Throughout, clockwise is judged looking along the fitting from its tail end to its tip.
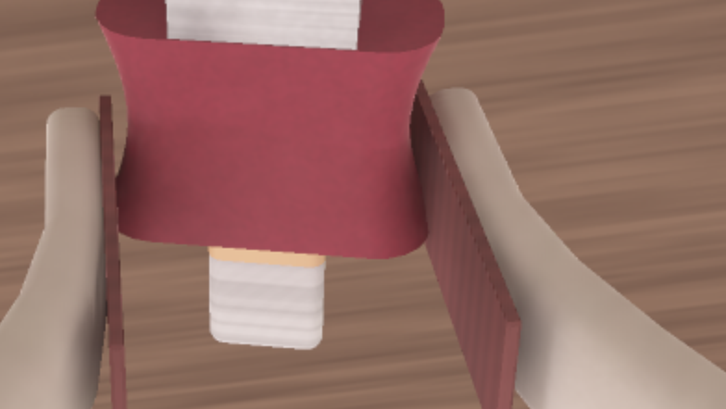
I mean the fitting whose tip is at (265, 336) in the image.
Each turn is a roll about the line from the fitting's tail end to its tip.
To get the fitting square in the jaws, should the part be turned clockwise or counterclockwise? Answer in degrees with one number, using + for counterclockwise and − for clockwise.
13
